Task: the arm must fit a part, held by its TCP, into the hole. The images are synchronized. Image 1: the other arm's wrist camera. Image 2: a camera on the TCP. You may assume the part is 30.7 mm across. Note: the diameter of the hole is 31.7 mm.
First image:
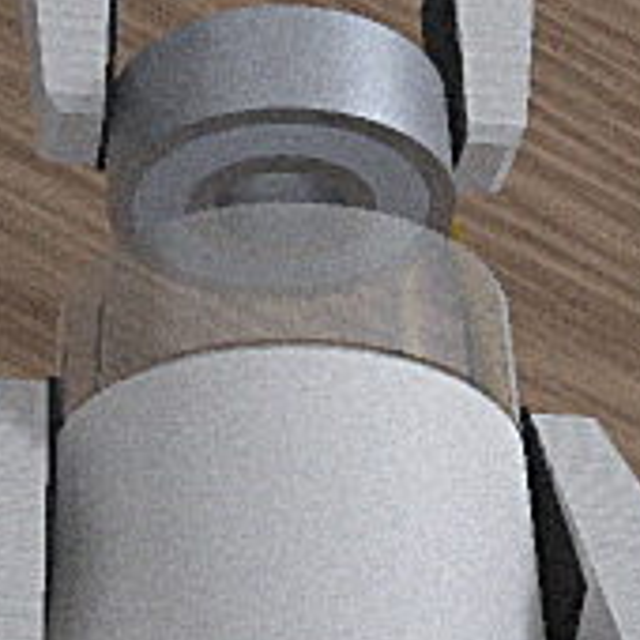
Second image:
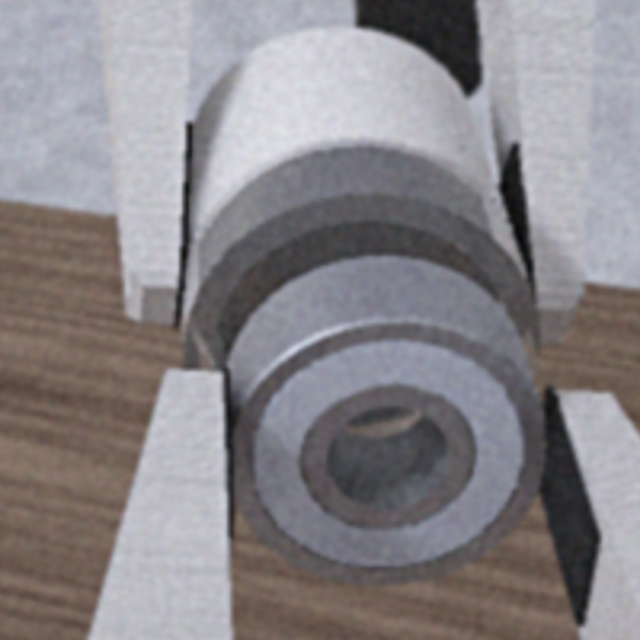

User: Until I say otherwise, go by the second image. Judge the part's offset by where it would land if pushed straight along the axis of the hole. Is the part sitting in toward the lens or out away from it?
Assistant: in
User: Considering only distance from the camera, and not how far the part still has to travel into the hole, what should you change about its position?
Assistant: Move it farther from the camera
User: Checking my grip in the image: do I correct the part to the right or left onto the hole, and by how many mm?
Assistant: Left, 1 mm
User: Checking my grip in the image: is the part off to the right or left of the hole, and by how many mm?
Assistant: Right, 1 mm
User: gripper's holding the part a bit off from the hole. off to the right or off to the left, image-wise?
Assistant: to the right
